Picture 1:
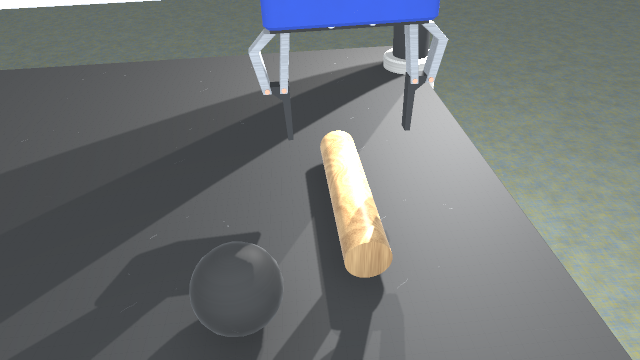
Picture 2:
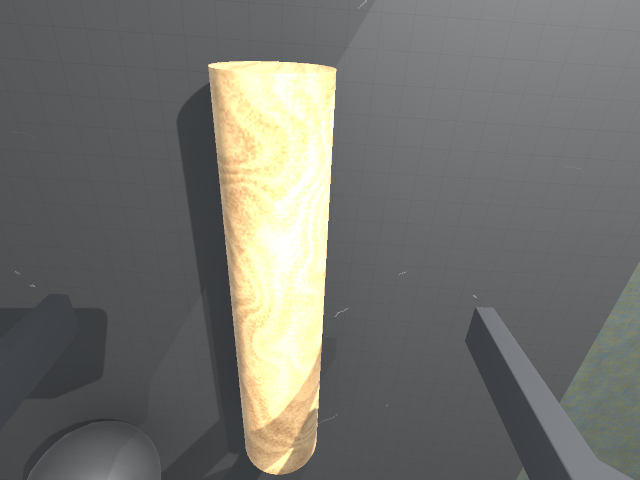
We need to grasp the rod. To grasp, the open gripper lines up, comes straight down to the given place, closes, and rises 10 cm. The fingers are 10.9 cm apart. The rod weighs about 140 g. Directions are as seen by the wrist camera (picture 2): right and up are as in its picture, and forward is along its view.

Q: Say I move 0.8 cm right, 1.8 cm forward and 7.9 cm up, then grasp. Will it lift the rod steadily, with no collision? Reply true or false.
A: true

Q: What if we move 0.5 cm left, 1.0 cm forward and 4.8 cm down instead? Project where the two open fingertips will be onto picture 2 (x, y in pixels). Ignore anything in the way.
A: (77, 465) and (439, 473)

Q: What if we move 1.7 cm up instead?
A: (74, 252) and (469, 265)

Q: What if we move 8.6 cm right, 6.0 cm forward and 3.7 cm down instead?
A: (363, 372) and (611, 379)
